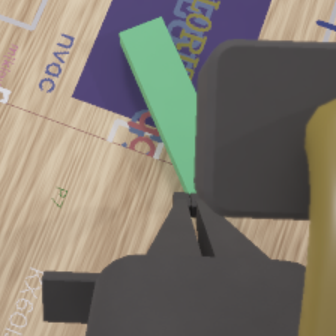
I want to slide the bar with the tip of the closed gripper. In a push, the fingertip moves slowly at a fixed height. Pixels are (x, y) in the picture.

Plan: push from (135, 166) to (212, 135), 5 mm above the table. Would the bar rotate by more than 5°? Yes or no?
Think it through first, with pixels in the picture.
In the picture, it goes mostly right.
The center of mass is at (176, 112).
The push's line passes below the center of mass.
Pushing right, below the center of mass, turns it counterclockwise.
Answer: Yes
